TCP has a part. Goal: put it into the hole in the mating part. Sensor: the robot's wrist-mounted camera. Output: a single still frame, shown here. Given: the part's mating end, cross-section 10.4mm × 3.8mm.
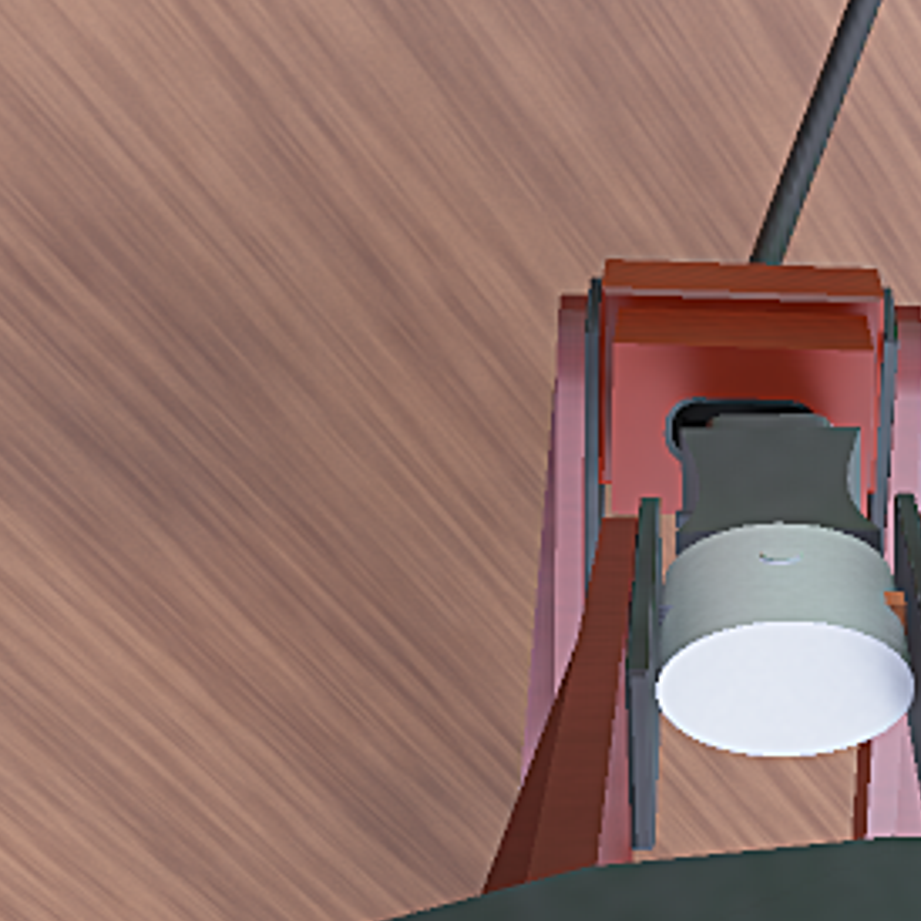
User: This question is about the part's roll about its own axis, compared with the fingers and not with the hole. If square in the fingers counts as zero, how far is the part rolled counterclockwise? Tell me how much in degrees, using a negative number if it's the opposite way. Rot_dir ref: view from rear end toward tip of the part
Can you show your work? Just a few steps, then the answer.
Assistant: Across its tip, its midline runs from x=706, y=437 to x=830, y=435
Square in the fingers, that would run from x=706, y=437 to x=830, y=435
So it's rolled about 0°
So: 0
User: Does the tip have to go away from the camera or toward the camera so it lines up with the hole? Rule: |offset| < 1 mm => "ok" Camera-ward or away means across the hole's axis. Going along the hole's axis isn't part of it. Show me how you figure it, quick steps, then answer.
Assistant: Tip at x=768, y=436, hole at x=741, y=433
Gap along the axis ≈ 0.2 mm
Pushed straight in, it lands at x=768, y=435
Its miss has a component of 3.7 px away from the camera
Scale that way ≈ 11.99 px/mm
Offset = 3.7 / 11.99 = 0.3 mm
So: ok
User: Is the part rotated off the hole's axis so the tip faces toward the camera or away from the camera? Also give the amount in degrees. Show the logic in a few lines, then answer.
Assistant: If it were straight, the part would be seen about 16° from end-on
It's seen about 16° from end-on
Its rear end leans 16 - 16 = 0°
So: 0 deg
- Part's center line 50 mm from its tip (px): x=783, y=660
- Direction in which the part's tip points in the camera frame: [-0.05, -0.37, 0.93]
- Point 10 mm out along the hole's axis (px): x=742, y=469
